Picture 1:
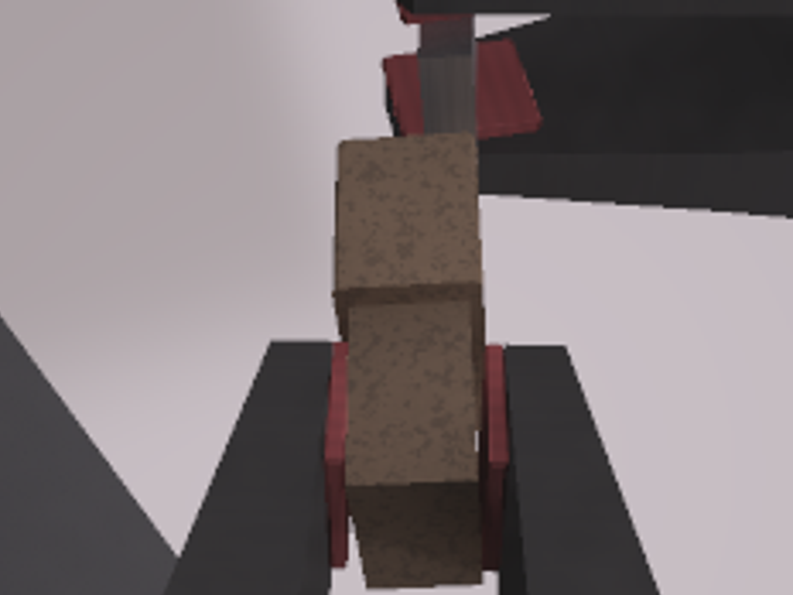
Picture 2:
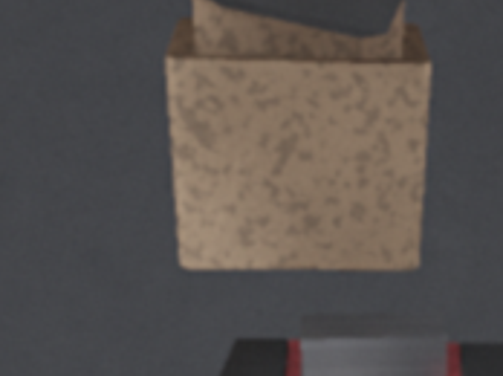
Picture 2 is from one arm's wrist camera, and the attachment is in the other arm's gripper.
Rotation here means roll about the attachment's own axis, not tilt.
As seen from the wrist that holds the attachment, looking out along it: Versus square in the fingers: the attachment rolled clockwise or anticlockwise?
Anticlockwise
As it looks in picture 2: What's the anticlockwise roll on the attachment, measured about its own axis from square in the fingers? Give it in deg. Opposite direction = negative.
+5
